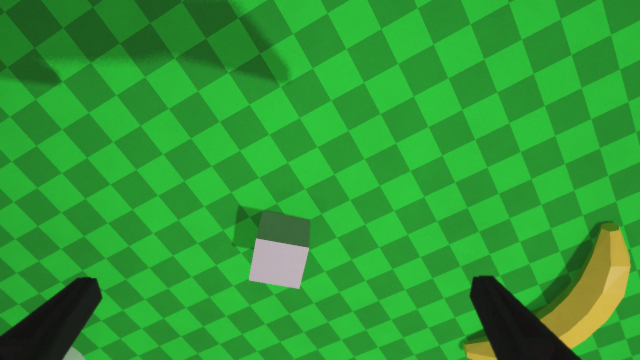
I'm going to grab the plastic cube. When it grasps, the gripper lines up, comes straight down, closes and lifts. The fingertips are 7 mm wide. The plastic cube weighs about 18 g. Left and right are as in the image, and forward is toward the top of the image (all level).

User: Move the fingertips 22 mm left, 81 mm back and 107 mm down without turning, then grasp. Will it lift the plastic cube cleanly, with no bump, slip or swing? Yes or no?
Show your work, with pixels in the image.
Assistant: Open fingertips: (181, 272) and (349, 271)
Their height above the table: 16 mm
Way in: clear.
The fingers overlap it by 12 mm from their tips.
They only catch its edge, so the first finger pushes it aside.
Answer: No

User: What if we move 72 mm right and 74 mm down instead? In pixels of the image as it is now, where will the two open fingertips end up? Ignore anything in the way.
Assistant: (361, 165) and (594, 164)

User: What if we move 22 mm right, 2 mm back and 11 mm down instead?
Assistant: (199, 266) and (537, 264)
